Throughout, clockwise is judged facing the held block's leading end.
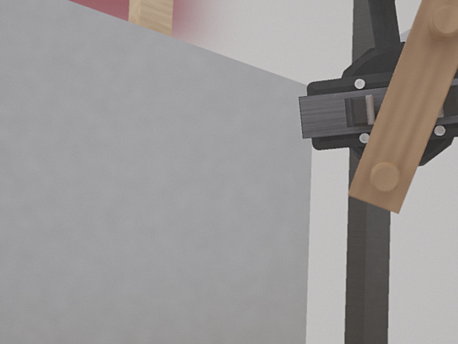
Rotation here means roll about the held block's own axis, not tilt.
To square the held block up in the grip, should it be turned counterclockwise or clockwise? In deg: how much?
counterclockwise, 26 deg
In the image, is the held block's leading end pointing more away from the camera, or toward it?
toward
